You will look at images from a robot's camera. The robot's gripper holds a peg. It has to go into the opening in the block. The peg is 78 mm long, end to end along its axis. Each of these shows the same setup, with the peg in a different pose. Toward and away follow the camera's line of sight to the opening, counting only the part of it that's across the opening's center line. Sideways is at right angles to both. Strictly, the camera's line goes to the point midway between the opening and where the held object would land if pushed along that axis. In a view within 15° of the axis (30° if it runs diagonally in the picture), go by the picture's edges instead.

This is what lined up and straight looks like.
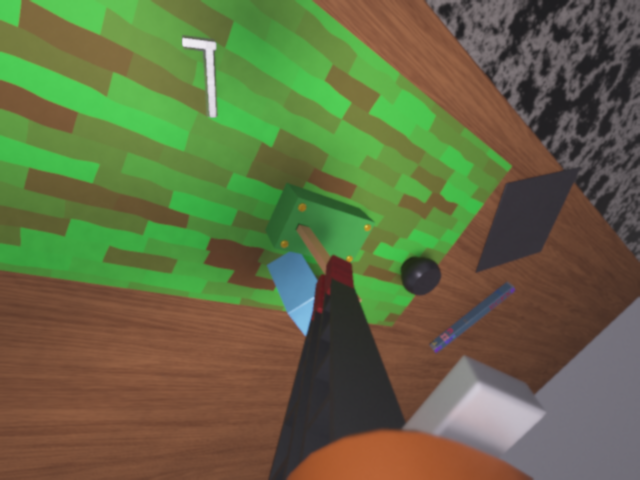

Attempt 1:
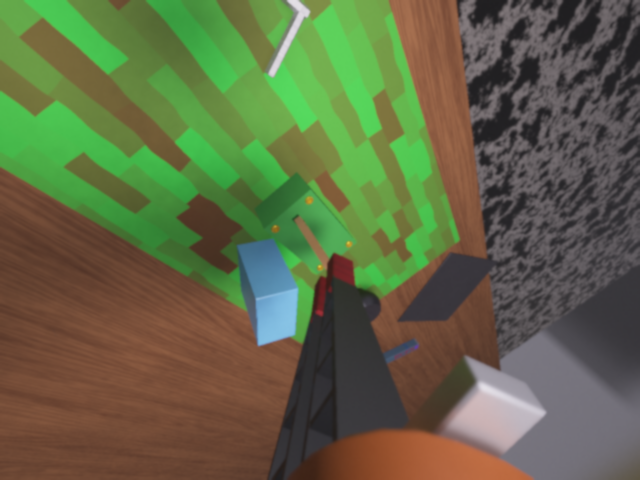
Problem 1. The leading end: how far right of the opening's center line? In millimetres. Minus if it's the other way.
+0.5

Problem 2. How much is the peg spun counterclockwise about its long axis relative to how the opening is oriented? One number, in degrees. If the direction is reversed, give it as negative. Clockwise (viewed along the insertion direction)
-4

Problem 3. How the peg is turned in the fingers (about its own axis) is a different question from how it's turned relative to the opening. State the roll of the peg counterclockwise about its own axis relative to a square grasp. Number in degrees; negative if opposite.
-30

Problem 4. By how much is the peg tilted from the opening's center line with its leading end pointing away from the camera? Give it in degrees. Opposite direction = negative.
-2

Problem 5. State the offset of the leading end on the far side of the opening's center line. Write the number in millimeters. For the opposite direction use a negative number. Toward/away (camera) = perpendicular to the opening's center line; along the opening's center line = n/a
-0.1
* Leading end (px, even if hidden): (299, 221)
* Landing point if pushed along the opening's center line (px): (298, 219)
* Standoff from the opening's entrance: 1.4 mm

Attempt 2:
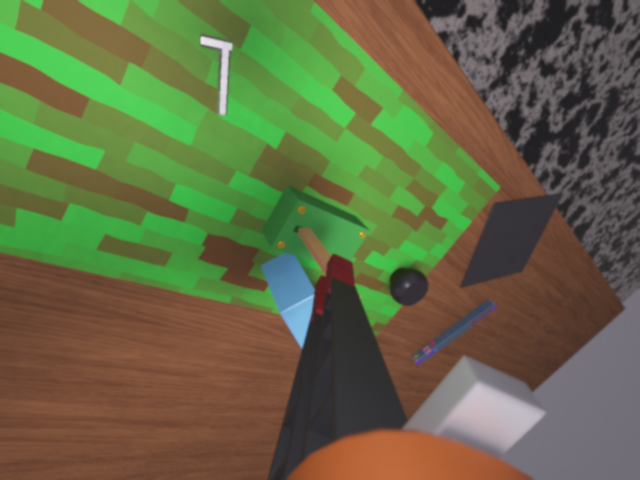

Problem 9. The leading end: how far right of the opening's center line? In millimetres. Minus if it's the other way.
+2.1

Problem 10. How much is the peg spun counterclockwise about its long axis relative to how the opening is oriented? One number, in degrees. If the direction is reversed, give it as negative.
+23

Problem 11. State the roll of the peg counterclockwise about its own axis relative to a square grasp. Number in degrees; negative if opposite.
+18

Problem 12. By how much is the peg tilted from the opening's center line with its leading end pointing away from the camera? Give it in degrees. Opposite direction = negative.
+2

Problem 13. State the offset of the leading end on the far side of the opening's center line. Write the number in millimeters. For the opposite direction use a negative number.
-1.0
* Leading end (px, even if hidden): (303, 230)
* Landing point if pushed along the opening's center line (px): (301, 227)
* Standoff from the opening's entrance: 4.4 mm
